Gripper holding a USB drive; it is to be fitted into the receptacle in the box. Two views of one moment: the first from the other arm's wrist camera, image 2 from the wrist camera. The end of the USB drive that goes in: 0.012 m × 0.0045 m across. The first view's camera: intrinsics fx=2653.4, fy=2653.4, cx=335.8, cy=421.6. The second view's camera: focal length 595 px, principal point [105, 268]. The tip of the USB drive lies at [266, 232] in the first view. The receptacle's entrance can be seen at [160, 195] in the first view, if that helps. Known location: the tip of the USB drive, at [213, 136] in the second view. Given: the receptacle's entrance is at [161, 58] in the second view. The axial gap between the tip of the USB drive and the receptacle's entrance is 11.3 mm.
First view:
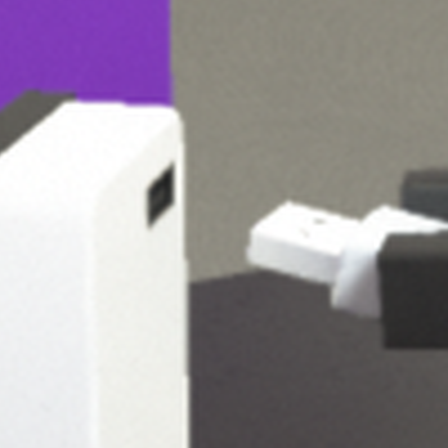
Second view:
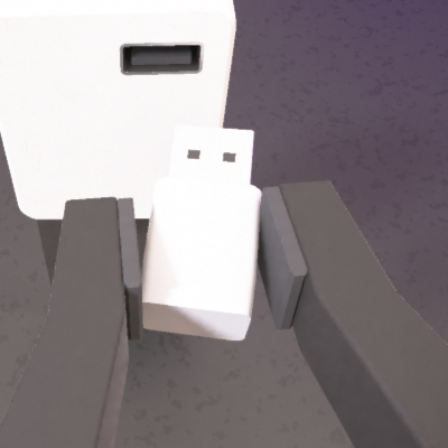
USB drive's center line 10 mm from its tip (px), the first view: [341, 252]
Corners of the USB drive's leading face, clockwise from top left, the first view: [251, 229], [286, 203], [281, 236], [246, 263]
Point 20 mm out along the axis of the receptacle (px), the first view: [321, 204]
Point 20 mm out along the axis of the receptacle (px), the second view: [164, 142]
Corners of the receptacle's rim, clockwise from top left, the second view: [122, 46], [201, 44], [199, 70], [123, 72]
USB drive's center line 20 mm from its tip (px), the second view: [201, 245]
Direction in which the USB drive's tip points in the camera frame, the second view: [0.17, -0.88, 0.45]
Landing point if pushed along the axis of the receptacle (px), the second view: [208, 91]
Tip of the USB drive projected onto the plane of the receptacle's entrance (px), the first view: [179, 227]
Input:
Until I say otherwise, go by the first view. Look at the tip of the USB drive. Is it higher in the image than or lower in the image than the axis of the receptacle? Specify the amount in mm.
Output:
3.8 mm lower
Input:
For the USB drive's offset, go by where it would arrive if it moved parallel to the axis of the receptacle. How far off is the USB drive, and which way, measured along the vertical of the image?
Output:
3.8 mm toward the bottom
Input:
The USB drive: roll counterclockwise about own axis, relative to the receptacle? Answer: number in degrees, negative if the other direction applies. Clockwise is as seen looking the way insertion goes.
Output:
1
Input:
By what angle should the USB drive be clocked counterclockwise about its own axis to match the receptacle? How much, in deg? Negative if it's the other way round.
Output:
-1
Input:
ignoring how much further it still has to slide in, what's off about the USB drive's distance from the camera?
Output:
it's too far
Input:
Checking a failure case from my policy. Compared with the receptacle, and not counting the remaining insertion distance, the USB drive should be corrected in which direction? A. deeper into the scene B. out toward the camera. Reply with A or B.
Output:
B
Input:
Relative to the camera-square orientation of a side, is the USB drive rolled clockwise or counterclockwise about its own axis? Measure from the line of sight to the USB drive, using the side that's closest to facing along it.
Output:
Counterclockwise
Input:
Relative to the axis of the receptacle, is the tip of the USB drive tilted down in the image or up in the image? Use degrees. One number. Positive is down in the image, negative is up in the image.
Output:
-11
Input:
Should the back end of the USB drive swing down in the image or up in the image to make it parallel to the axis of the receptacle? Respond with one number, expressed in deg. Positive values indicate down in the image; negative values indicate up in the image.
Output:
-11
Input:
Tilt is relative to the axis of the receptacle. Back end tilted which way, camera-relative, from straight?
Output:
Toward the camera.
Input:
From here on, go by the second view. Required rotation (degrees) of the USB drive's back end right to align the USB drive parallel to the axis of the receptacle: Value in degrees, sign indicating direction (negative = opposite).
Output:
9
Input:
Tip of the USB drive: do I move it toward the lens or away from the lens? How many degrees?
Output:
Away from the lens, 8°
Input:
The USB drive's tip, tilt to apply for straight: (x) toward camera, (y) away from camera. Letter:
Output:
y
